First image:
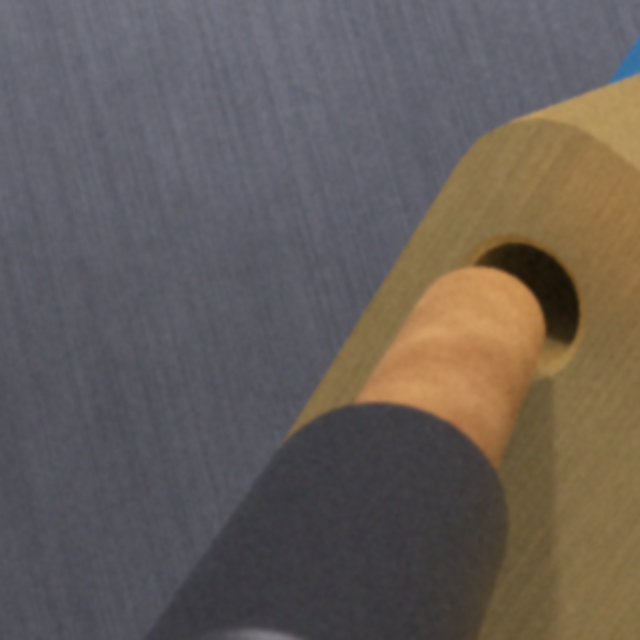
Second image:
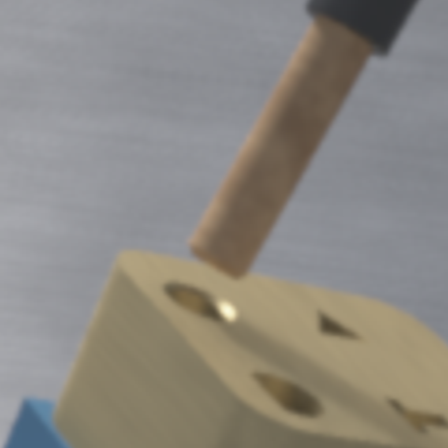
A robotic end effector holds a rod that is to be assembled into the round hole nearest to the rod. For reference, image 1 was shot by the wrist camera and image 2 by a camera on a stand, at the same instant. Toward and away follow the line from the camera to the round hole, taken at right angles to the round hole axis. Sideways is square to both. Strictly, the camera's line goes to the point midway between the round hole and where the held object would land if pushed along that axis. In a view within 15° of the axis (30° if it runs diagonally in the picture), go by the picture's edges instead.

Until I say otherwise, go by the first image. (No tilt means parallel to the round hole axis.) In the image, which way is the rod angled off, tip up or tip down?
Tip up
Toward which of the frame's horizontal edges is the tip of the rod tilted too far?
Toward the top edge
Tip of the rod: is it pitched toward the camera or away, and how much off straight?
Away, 18°
